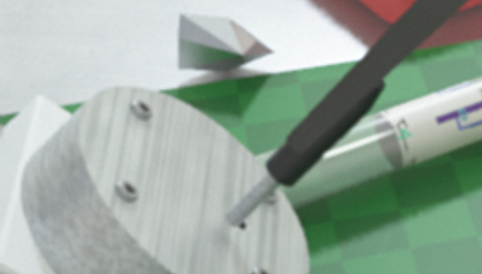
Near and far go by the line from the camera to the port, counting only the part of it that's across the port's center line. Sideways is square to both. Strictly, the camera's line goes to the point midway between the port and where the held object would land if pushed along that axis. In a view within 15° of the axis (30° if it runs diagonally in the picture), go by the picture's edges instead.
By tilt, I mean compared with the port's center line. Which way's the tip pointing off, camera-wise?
Away from the camera.

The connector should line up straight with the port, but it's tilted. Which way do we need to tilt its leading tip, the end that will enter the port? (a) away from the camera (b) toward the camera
b

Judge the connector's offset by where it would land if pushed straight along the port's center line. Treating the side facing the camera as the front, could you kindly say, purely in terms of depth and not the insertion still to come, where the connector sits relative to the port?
In front of it

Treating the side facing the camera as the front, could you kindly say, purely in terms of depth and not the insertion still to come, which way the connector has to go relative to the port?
Toward the back

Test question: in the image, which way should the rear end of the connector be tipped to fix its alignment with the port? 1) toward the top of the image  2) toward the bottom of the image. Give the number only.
2
